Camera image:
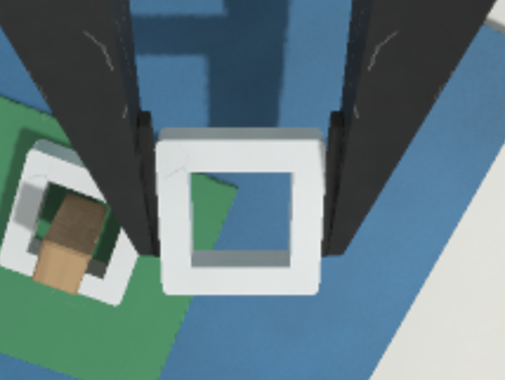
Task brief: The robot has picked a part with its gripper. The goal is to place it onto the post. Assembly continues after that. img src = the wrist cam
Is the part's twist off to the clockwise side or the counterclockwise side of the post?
counterclockwise
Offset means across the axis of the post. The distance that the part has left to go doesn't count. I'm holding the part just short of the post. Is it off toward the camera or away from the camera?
It's off toward the camera.
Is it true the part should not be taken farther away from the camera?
No
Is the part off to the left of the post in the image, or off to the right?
It's off to the right.
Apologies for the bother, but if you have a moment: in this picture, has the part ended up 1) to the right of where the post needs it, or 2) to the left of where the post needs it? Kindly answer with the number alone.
1
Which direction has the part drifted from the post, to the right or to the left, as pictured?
It has drifted to the right.
